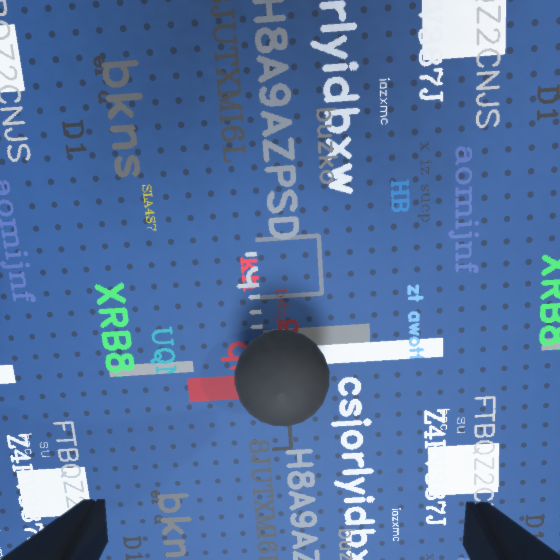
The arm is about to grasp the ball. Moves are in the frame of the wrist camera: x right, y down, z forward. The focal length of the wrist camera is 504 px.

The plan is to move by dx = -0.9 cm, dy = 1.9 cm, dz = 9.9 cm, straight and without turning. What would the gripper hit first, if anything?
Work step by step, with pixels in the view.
Path of the gripper's tip: [284, 520] to [261, 451]
Height above the table: 10.1 cm to 0.8 cm
Nothing is in the way.
Answer: Nothing
